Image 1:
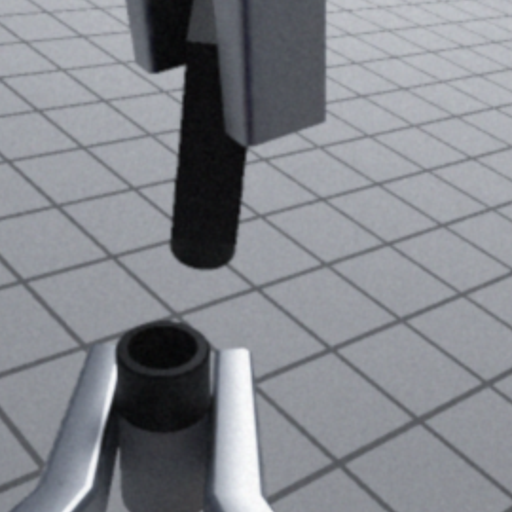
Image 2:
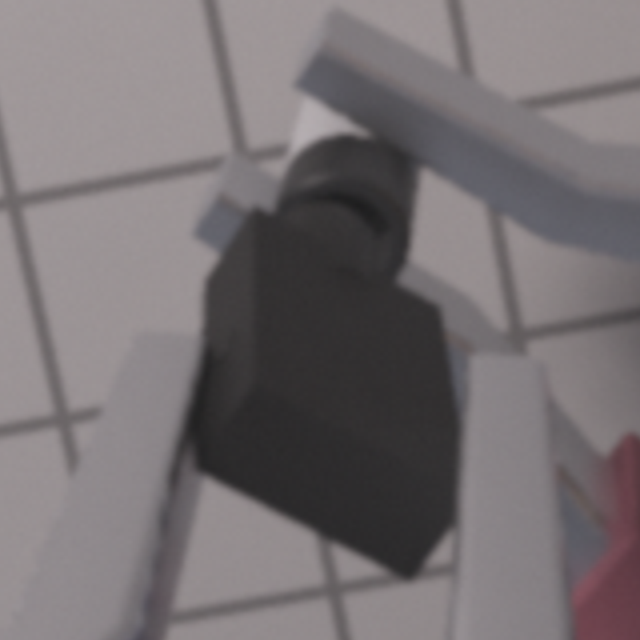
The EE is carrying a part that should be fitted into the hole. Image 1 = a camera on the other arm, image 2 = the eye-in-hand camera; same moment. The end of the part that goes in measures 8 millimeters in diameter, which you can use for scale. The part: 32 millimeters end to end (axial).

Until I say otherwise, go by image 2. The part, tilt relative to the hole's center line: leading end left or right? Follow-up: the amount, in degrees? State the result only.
Left, 7°
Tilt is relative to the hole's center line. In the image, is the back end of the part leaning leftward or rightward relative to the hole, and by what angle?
Rightward, 7°
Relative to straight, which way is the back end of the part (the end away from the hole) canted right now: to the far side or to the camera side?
Camera side
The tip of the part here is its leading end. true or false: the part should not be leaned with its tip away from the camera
true
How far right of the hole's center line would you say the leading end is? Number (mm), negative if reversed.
-1.4
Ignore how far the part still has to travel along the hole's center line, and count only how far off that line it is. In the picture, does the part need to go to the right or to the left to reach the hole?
It needs to go to the right.
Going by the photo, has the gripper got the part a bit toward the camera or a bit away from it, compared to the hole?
A bit toward the camera, 5.6 mm.
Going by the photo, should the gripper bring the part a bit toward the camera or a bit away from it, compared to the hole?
A bit away from the camera, 5.6 mm.
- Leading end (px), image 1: [202, 250]
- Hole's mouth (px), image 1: [162, 347]
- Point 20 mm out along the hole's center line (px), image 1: [159, 204]
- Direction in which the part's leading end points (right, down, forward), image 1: [-0.07, 0.86, 0.50]
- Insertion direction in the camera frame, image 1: [0.01, 0.91, 0.41]
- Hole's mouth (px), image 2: [339, 240]
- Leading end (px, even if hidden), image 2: [320, 247]
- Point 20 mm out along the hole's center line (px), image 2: [312, 369]
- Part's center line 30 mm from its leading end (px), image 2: [333, 470]
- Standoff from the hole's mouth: 12.0 mm
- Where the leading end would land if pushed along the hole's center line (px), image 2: [335, 176]
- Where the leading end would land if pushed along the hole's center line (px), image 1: [202, 332]
